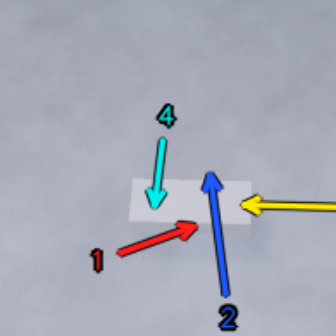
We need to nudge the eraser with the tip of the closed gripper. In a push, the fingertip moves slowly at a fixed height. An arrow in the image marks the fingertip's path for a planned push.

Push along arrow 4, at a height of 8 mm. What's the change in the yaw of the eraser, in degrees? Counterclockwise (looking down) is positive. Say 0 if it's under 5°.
36
